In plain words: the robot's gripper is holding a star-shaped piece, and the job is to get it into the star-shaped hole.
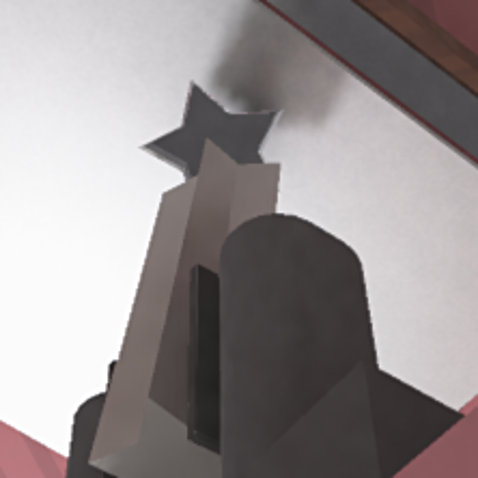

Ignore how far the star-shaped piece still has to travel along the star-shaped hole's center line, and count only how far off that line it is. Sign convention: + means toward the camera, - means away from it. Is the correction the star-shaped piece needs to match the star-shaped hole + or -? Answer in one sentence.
The correction is +.
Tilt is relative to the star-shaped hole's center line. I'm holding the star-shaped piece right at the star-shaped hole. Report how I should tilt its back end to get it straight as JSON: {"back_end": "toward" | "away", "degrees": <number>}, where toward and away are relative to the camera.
{"back_end": "away", "degrees": 2}
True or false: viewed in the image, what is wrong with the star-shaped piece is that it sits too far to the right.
True
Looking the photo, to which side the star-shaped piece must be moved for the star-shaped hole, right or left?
Left
